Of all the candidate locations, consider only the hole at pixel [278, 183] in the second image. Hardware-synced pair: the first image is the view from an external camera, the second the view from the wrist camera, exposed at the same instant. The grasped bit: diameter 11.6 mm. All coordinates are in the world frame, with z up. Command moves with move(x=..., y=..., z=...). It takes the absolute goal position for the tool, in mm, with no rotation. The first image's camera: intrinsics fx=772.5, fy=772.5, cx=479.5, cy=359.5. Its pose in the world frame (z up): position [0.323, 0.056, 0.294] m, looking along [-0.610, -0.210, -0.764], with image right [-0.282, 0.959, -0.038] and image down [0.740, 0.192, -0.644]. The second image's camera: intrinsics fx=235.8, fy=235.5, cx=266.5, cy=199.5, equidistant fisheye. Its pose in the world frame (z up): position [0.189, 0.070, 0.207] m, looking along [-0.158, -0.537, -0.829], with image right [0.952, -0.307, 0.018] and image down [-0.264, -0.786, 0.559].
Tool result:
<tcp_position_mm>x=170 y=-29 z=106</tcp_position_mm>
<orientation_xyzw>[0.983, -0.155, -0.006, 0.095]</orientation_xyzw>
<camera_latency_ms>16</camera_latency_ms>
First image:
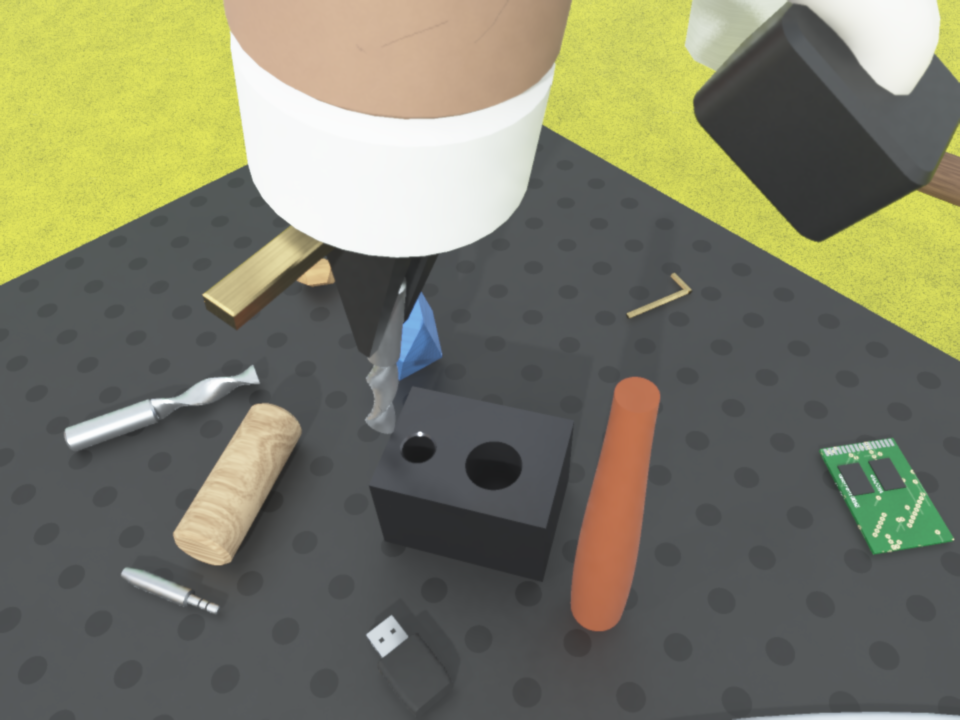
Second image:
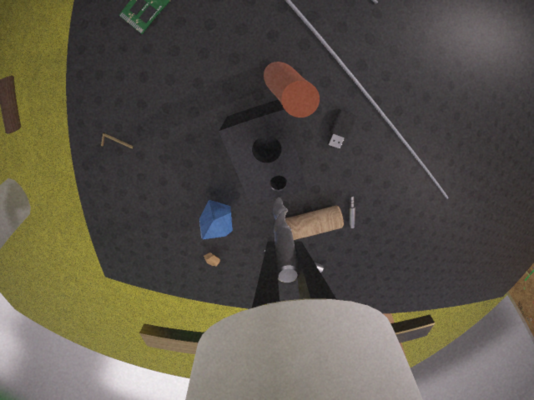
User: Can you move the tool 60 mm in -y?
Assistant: move(x=170, y=-89, z=106)
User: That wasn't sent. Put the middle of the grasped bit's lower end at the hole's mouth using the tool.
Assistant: move(x=174, y=-12, z=103)
